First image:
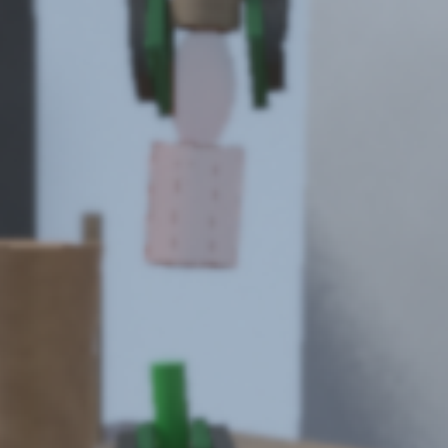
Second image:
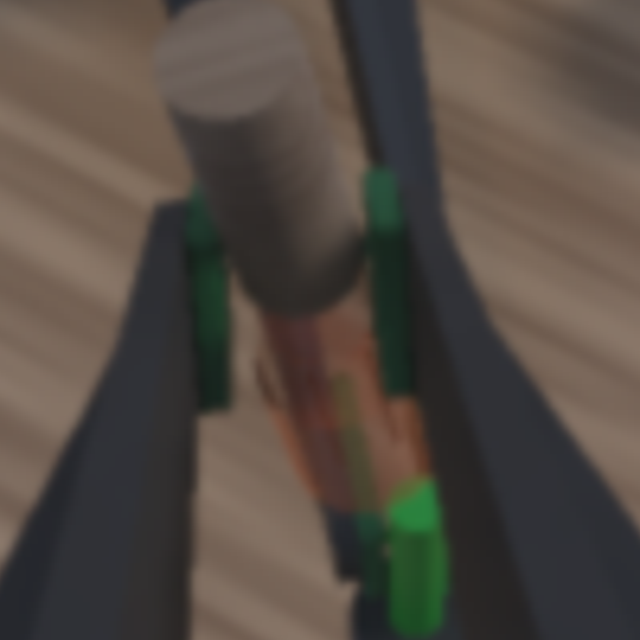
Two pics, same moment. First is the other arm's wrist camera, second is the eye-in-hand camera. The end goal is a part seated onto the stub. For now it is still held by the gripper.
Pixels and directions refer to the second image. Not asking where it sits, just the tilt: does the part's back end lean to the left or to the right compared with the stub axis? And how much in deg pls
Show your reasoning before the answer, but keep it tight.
Leading end at [366, 443]
50 mm back along its center line: [250, 121]
If it were straight, that would be at [357, 114]
The difference has a component of 106.9 px to the left
At about 15.22 px/mm, that's 106.9 / 15.22 = 7.0 mm
Its back end leans asin(7.0 / 50) = 8° that way, so its leading end points to the right
So: Left, 8°
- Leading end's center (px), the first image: [190, 265]
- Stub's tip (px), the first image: [167, 362]
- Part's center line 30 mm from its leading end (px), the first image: [205, 39]
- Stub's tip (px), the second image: [417, 504]
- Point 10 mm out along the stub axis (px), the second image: [418, 455]
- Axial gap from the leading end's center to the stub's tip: 13.1 mm
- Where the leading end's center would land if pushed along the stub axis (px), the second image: [368, 508]
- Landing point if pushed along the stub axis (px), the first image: [198, 360]
